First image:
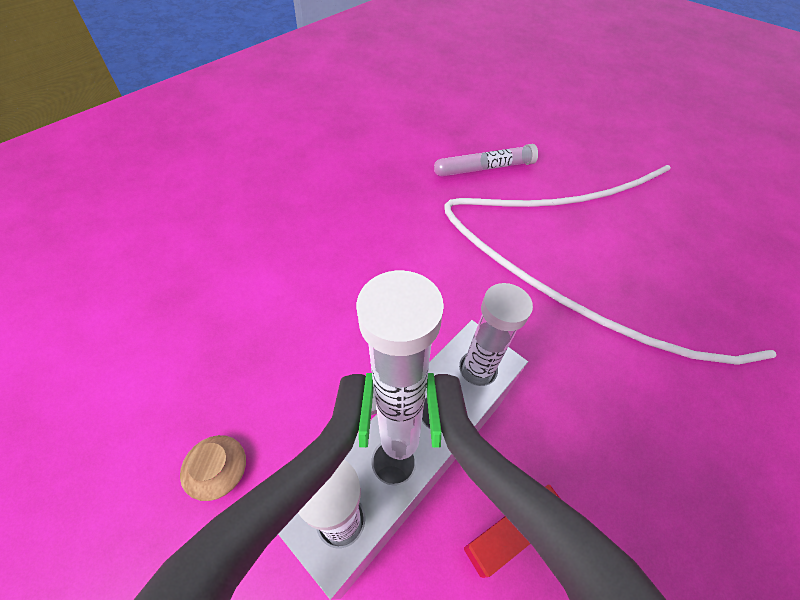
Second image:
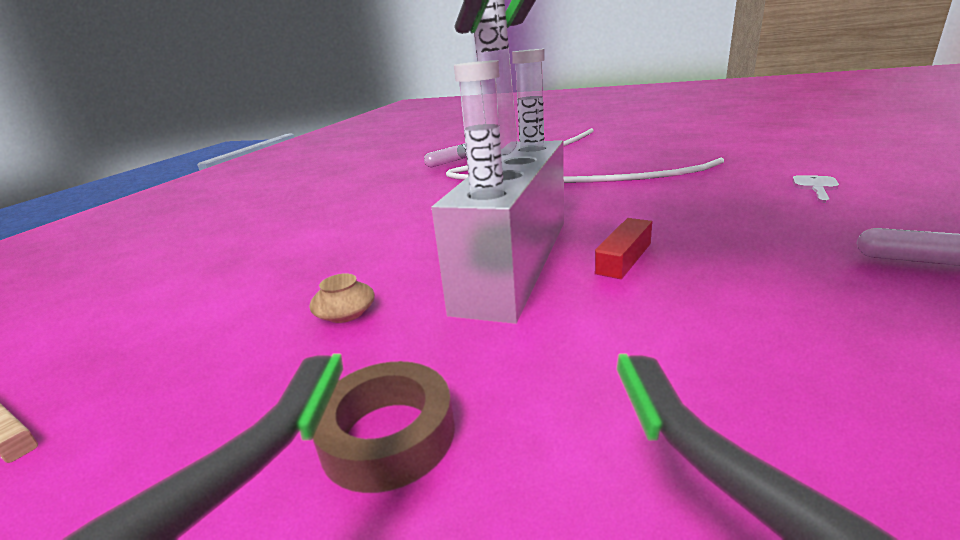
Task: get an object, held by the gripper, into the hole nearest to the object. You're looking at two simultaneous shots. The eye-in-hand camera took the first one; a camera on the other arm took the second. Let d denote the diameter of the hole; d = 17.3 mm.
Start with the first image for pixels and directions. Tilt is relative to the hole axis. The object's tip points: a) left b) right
b

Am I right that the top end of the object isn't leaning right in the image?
Yes

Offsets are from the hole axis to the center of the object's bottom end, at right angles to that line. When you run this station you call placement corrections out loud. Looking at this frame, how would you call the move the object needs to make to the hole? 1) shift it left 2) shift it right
1

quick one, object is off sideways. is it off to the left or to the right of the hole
to the right

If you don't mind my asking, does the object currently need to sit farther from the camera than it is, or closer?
closer
